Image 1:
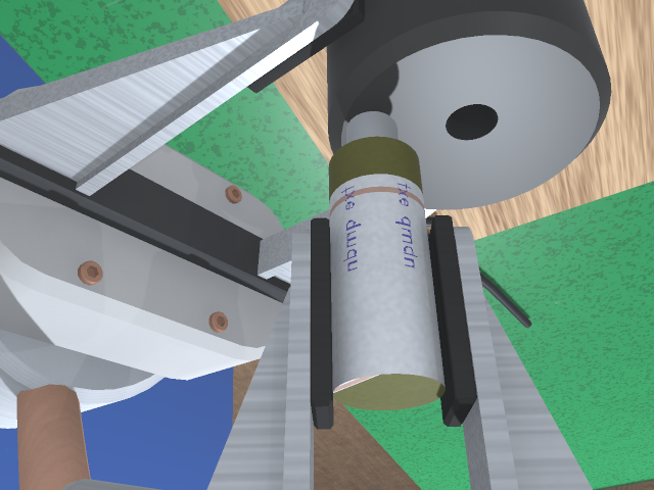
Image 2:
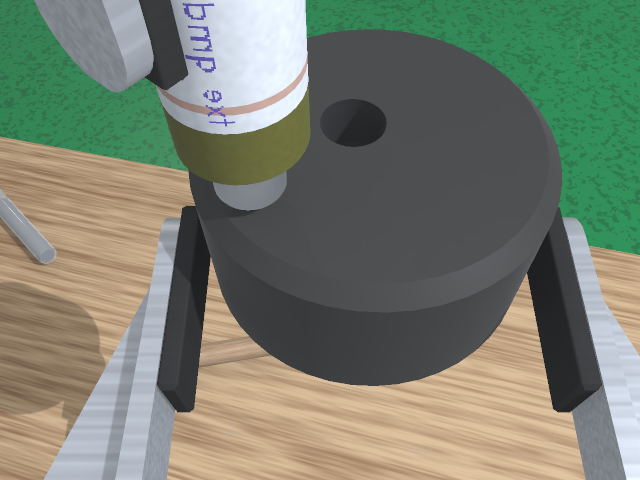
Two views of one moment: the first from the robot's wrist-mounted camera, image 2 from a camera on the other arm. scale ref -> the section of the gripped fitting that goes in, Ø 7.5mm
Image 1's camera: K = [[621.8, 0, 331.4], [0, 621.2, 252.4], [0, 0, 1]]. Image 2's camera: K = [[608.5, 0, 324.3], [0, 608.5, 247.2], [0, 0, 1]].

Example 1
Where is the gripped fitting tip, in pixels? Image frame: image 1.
(371, 128)

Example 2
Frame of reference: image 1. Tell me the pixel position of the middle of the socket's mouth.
(471, 122)

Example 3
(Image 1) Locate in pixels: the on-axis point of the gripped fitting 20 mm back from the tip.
(378, 245)

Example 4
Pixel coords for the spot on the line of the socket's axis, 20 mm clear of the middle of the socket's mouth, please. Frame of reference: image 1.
(491, 235)

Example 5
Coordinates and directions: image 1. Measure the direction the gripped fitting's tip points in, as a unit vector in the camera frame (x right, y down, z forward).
[-0.02, -0.85, 0.52]

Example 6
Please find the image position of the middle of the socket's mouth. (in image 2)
(353, 122)

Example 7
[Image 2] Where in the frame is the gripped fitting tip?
(251, 182)

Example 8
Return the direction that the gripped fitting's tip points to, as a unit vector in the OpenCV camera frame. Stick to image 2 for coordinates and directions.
[0.01, 0.56, 0.83]

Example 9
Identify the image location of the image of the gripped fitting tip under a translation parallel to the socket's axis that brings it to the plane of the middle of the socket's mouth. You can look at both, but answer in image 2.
(253, 194)

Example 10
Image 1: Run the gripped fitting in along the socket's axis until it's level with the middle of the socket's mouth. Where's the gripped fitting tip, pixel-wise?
(370, 118)

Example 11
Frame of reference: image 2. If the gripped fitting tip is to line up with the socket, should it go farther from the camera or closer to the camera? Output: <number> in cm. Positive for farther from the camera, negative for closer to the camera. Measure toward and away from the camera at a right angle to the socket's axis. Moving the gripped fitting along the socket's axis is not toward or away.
+0.99

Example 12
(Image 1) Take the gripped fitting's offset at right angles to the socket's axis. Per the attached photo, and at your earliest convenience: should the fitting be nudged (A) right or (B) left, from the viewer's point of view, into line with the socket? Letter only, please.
A

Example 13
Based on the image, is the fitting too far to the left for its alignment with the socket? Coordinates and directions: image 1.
Yes

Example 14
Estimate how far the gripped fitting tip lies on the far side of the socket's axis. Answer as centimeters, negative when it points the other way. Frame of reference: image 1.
-0.41
